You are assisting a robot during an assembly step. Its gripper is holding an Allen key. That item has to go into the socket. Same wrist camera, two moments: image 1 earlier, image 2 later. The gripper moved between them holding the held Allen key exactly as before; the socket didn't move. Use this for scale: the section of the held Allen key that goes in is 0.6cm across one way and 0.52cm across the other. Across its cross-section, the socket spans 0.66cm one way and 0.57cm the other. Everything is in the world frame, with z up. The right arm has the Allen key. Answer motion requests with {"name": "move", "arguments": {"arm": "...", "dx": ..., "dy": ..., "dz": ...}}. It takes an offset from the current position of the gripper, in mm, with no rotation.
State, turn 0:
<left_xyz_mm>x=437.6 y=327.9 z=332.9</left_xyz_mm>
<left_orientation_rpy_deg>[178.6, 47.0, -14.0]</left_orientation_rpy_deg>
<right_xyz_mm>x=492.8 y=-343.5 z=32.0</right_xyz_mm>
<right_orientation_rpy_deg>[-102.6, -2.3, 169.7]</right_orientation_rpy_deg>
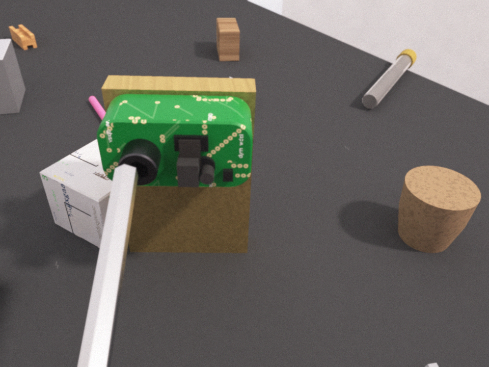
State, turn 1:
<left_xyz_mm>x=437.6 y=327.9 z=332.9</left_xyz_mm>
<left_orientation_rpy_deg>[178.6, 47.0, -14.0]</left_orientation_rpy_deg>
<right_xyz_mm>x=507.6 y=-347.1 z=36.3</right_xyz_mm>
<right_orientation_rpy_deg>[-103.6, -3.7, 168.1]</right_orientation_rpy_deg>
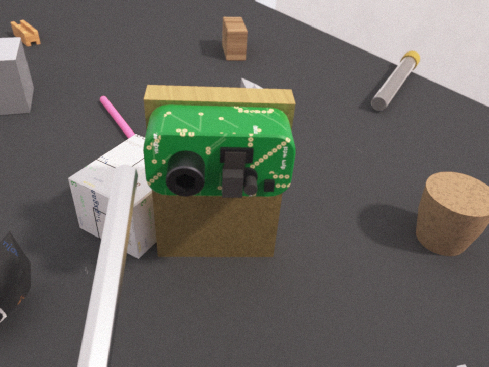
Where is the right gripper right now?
x=507.6 y=-347.1 z=36.3

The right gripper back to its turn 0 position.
{"name": "move", "arguments": {"arm": "right", "dx": -14.8, "dy": 3.6, "dz": -4.3}}
